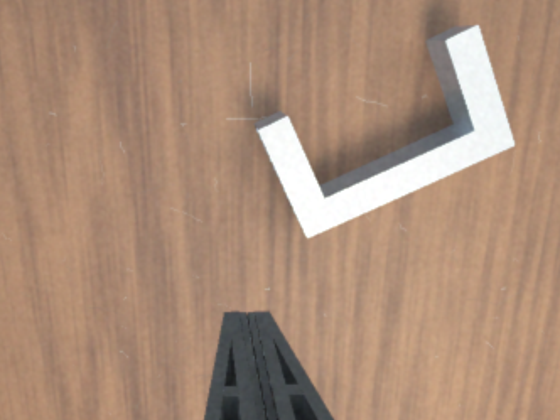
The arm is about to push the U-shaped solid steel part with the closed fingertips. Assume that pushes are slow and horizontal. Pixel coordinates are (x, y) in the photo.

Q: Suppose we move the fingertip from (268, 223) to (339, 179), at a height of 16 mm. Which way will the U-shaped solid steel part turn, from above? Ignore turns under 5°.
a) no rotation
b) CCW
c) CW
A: a
